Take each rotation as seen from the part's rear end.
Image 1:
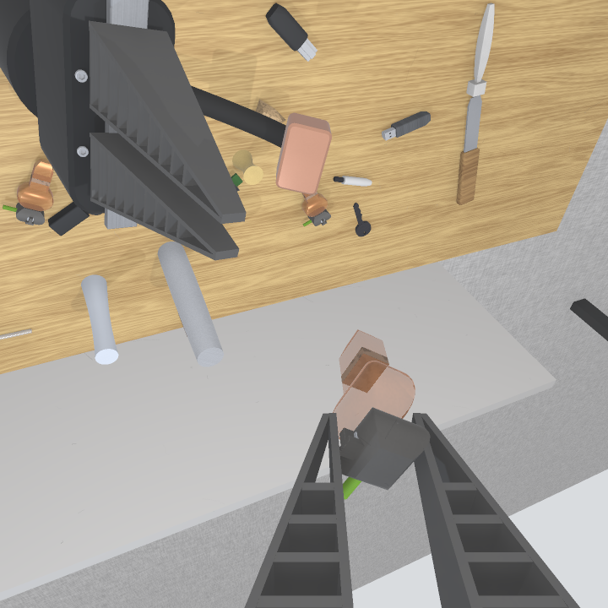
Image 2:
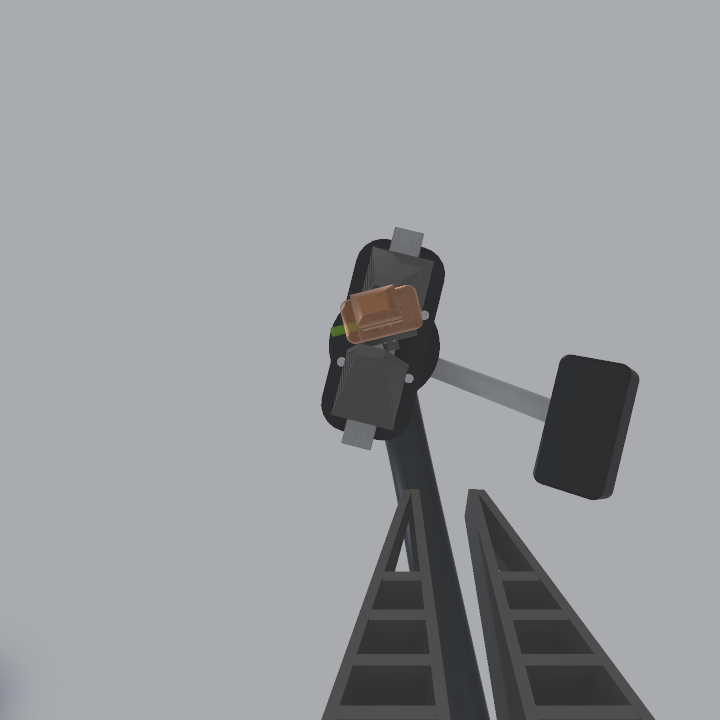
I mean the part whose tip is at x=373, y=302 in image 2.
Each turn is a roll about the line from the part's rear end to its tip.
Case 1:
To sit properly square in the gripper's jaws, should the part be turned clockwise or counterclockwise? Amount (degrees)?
Counterclockwise, 27°
